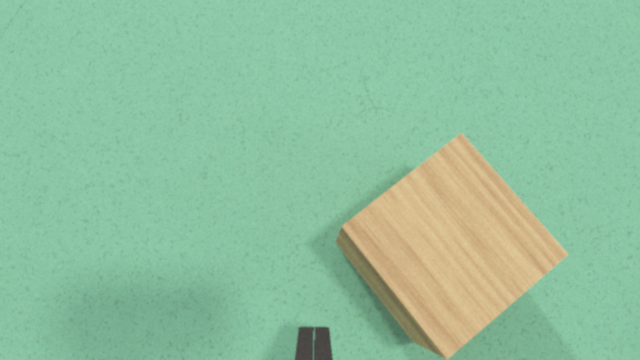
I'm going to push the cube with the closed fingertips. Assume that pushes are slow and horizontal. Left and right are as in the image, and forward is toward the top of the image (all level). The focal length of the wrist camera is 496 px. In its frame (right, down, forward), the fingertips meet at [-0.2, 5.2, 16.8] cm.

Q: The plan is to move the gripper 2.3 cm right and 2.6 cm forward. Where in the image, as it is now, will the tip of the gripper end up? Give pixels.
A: [380, 255]

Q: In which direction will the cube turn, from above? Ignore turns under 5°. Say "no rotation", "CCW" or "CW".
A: CW
